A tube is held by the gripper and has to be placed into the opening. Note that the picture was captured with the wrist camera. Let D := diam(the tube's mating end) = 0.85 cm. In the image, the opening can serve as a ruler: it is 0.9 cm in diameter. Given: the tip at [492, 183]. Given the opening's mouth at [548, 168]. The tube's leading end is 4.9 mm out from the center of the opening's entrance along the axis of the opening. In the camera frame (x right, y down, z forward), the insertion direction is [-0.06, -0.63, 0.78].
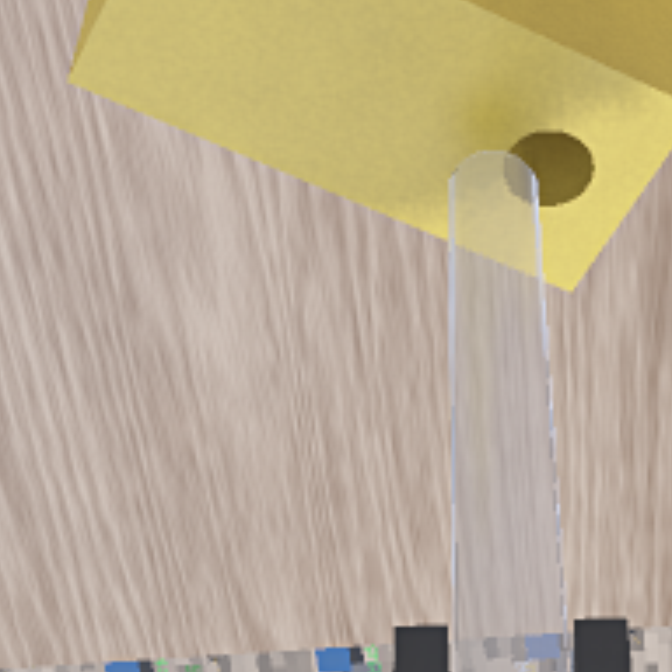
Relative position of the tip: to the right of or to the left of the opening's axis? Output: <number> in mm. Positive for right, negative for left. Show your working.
Tip at [492, 183], opening at [548, 168]
Gap along the axis ≈ 4.9 mm
Pushed straight in, it lands at [491, 154]
Its miss has a component of 56.0 px left
Scale that way ≈ 10.22 px/mm
Offset = 56.0 / 10.22 = 5.5 mm
=> -5.5
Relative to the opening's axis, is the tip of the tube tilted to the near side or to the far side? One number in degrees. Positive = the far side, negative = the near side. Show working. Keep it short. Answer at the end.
Tip at [492, 183]
50 mm back along its center line: [507, 556]
If it were straight, that would be at [505, 555]
The difference has a component of 0.5 px to the far side
At about 9.21 px/mm, that's 0.5 / 9.21 = 0.1 mm
Its rear end leans asin(0.1 / 50) = 0° that way
=> 0
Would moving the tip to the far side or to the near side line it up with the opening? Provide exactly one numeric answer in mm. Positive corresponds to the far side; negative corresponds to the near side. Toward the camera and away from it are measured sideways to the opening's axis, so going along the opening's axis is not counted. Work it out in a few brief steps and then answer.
Tip at [492, 183], opening at [548, 168]
Gap along the axis ≈ 4.9 mm
Pushed straight in, it lands at [491, 154]
Its miss has a component of 16.9 px to the near side
Scale that way ≈ 8.46 px/mm
Offset = 16.9 / 8.46 = 2.0 mm
=> 2.0
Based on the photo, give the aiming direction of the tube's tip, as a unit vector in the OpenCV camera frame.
[-0.06, -0.63, 0.78]
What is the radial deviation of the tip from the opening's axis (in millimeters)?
5.8 mm
